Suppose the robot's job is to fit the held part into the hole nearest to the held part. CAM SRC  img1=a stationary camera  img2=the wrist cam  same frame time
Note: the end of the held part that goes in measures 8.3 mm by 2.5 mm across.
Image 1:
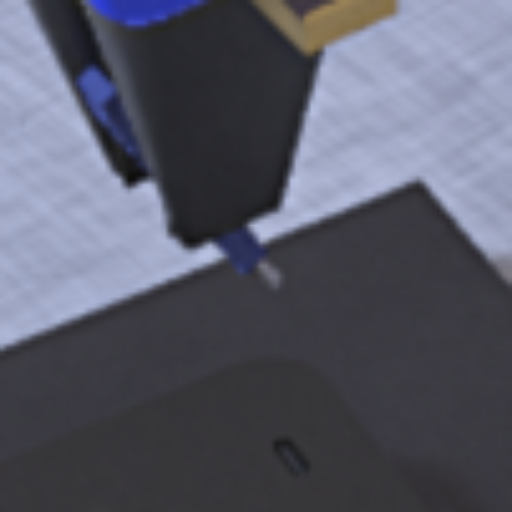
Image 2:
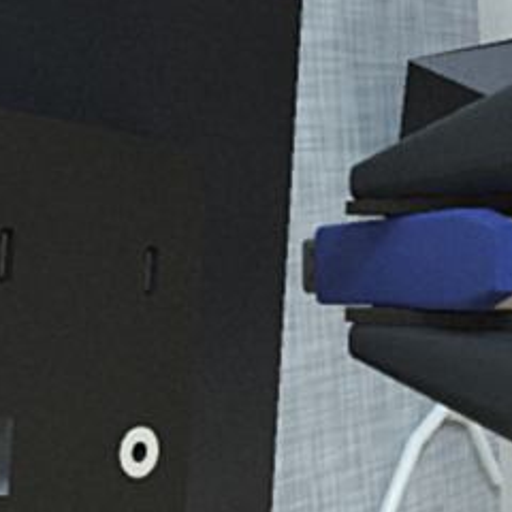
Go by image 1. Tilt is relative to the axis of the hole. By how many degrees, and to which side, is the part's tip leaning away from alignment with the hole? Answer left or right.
24 degrees, right

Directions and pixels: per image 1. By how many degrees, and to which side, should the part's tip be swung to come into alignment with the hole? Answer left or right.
24 degrees, left

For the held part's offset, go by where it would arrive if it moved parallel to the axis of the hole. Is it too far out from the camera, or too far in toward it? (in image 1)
Too far out from the camera, 1.0 mm.

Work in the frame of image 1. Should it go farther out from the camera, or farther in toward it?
Farther in toward the camera, 1.0 mm.

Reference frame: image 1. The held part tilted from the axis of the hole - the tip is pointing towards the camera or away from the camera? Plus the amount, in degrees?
away, 10°

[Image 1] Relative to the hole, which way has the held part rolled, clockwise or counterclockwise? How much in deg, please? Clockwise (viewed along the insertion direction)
counterclockwise, 5°

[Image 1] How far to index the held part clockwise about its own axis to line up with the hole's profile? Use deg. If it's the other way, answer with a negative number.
5
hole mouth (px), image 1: x=291, y=456
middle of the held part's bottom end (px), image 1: x=263, y=272
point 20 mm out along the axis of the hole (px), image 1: x=277, y=352
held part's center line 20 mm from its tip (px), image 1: x=195, y=196
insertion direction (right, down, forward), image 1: [0.11, 0.88, 0.45]
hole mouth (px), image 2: x=151, y=270
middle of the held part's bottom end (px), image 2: x=309, y=266
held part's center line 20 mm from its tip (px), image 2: x=376, y=263
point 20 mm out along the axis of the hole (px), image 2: x=237, y=272
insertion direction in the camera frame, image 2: [-0.60, -0.01, 0.80]
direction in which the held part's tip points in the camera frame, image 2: [-0.20, 0.02, 0.98]
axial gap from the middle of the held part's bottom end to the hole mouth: 34.1 mm
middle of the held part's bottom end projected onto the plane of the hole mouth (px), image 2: x=151, y=264
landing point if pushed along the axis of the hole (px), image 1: x=288, y=452

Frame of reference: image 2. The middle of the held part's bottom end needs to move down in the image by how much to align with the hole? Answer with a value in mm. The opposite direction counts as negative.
1.0
